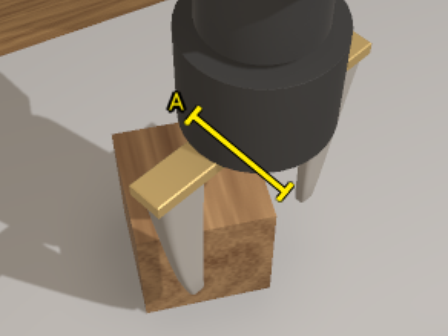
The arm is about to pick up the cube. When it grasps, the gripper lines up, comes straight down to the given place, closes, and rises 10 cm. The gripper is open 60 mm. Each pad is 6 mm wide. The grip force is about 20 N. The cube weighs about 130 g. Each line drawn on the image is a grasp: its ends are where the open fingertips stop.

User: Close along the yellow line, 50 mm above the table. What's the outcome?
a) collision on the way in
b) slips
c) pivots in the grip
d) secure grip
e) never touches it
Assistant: b
